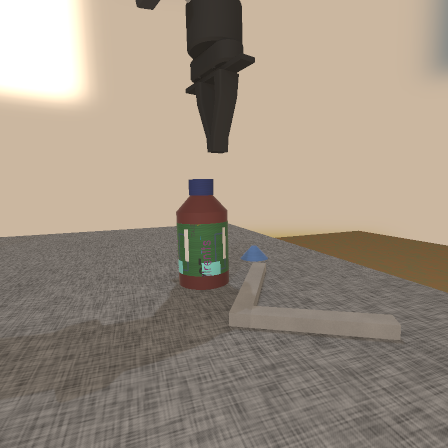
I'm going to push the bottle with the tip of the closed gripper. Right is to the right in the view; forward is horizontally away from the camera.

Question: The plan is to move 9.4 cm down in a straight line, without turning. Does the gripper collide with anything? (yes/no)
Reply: no
